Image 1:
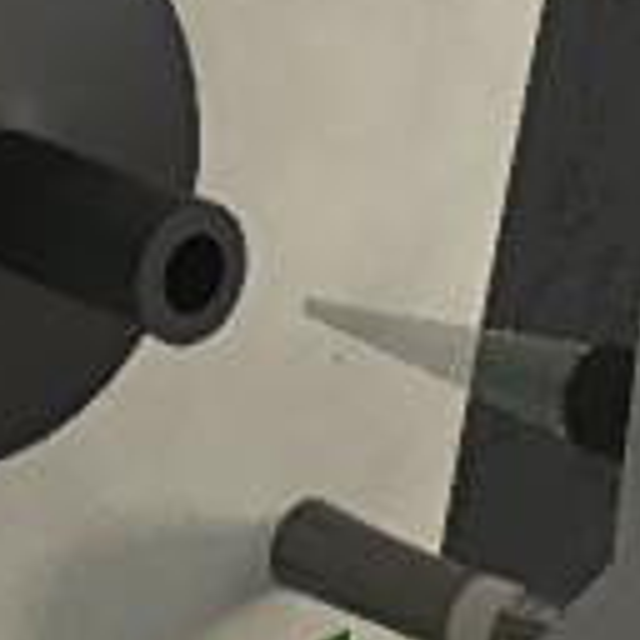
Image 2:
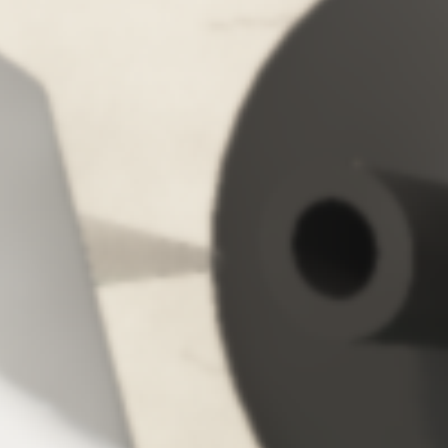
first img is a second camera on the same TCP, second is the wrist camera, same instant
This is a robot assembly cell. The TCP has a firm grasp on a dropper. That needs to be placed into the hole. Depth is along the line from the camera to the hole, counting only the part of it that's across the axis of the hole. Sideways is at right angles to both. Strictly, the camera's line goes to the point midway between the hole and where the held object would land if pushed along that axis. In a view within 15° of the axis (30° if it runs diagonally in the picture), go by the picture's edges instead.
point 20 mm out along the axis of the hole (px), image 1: (370, 340)
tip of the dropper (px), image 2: (215, 260)
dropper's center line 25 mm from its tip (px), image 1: (568, 387)
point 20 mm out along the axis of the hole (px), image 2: (196, 227)
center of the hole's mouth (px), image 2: (333, 248)
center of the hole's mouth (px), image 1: (194, 274)
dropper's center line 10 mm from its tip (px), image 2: (135, 254)
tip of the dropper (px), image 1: (308, 305)

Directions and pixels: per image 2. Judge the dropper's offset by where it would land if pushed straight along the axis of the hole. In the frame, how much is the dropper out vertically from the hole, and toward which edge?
2 mm, toward the bottom edge

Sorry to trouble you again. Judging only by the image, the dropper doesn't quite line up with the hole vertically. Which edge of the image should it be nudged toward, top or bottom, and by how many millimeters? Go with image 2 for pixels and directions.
Top, 2 mm

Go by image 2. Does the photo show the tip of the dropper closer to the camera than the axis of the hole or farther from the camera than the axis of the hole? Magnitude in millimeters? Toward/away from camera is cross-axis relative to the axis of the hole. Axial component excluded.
farther, 1 mm
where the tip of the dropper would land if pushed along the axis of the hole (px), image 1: (180, 257)
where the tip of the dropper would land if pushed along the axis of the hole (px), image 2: (315, 273)

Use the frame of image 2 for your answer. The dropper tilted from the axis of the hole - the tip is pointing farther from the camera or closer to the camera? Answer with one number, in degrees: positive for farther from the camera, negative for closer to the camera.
-1
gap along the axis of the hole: 15 mm
